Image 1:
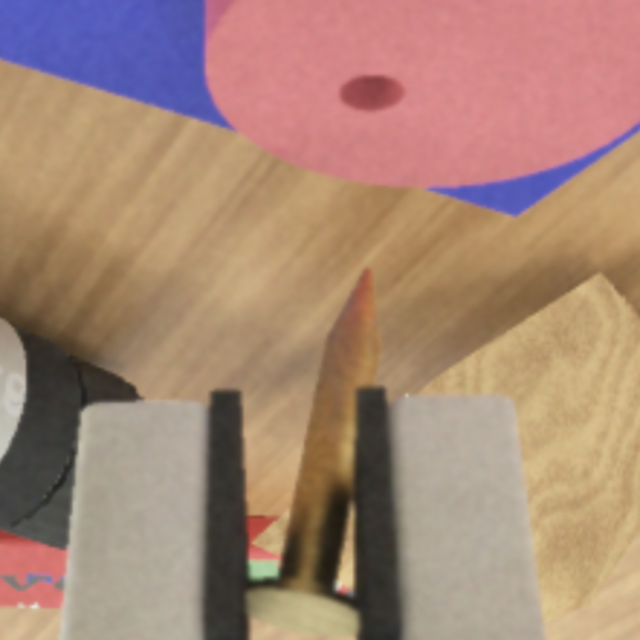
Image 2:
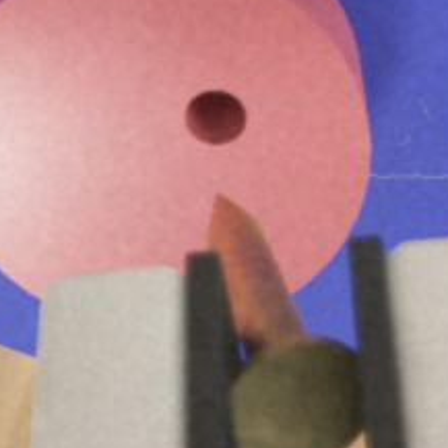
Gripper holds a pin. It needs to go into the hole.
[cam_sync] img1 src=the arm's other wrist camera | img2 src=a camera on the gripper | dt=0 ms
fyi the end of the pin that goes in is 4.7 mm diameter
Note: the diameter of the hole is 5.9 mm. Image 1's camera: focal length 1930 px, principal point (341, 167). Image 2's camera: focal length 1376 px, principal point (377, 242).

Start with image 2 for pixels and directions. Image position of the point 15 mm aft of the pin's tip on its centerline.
(255, 290)
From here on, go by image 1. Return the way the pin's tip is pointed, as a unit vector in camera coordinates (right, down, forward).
[0.18, -0.85, 0.49]
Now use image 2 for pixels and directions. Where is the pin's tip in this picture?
(219, 197)
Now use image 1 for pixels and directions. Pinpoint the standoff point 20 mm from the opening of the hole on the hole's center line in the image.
(380, 296)
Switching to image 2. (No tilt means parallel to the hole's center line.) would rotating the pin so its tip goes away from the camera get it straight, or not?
no
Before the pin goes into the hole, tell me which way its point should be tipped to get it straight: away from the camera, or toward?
Toward
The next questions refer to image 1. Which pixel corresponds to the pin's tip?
(368, 270)
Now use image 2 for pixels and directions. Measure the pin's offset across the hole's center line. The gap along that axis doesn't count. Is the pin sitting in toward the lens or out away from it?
in
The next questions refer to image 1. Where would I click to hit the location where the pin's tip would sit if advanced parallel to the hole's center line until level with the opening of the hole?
(361, 100)
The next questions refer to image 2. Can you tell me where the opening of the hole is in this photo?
(215, 117)
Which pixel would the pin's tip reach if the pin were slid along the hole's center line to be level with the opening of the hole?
(223, 105)
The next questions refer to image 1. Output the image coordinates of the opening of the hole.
(372, 93)
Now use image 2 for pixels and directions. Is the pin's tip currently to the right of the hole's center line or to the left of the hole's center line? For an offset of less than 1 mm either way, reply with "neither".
neither
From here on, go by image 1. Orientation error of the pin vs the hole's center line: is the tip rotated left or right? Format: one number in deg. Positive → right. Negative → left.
+12
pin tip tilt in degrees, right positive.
12
